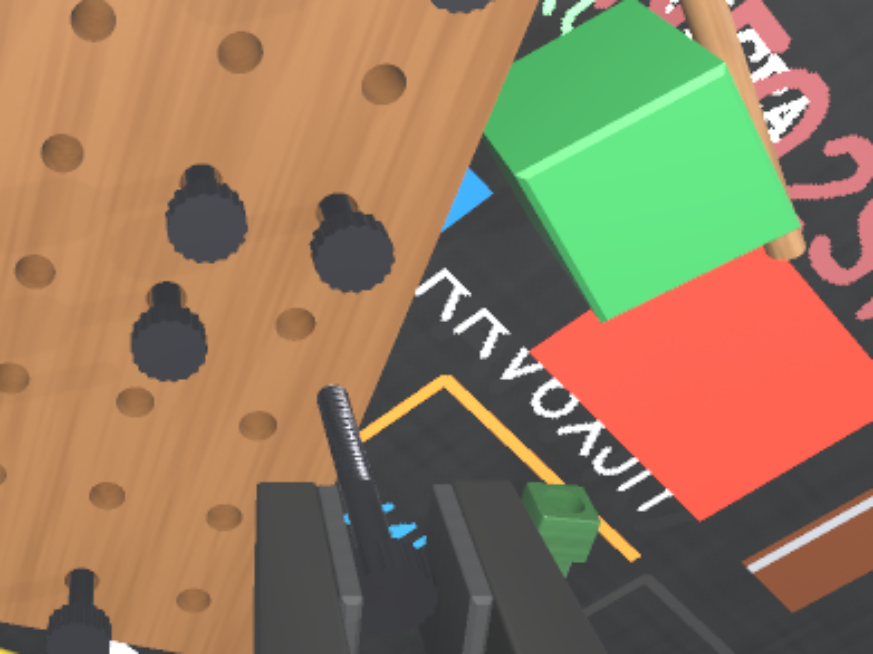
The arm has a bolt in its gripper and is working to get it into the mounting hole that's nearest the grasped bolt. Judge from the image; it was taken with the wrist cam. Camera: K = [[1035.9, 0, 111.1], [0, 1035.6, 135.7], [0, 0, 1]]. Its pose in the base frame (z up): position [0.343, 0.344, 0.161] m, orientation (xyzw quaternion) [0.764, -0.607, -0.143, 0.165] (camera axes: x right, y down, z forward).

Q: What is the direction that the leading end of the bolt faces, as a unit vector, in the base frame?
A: [0.01, 0.02, -1.00]

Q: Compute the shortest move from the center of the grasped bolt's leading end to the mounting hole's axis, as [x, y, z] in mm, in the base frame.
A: [0.5, 2.9, 0.0]

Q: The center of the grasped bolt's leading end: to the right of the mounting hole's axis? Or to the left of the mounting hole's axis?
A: right

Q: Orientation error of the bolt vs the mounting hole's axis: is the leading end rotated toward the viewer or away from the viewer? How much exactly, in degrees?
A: toward, 1 degree

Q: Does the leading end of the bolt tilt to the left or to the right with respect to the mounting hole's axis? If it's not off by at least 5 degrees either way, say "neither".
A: neither

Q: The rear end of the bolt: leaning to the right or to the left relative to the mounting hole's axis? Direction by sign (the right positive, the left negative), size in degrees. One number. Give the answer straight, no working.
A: 1

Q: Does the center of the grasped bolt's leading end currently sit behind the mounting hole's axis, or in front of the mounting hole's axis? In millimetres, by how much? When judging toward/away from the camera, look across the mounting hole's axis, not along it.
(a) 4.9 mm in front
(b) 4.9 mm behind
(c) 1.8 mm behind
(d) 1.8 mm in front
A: c

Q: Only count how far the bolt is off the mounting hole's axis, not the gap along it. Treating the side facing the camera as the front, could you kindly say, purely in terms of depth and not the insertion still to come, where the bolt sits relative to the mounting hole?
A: Behind it

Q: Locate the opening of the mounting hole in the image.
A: (295,324)

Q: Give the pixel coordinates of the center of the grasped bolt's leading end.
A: (331,396)

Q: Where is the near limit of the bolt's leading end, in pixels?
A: (328,384)

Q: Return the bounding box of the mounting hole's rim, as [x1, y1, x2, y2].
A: [275, 307, 315, 340]

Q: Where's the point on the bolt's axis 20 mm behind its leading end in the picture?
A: (367,519)

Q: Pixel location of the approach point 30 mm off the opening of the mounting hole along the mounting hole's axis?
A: (334,484)

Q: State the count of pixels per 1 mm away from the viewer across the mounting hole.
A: 6.0

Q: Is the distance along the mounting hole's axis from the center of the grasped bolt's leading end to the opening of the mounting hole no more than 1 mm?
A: no

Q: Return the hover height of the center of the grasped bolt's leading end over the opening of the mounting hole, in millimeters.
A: 13.6 mm

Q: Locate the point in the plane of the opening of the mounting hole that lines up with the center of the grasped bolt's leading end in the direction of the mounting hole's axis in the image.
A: (314,331)
